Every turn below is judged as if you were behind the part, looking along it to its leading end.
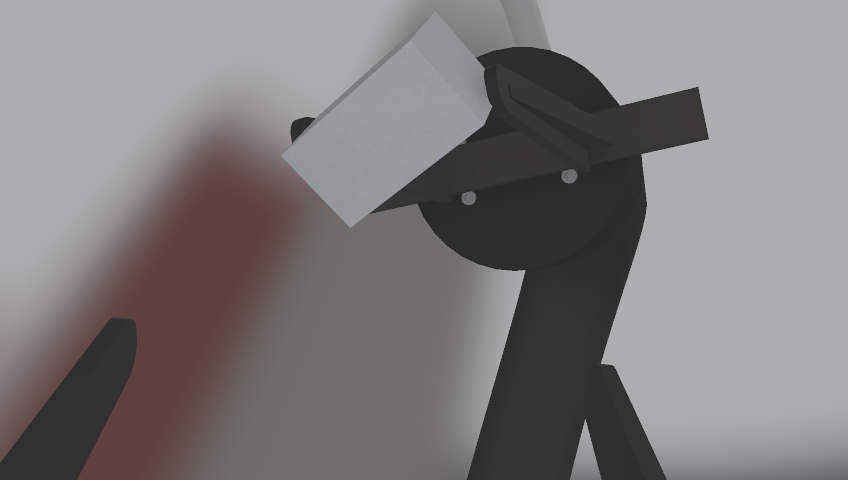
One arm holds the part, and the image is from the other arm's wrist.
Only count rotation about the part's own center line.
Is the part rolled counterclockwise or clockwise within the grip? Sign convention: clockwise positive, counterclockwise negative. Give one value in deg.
23.3
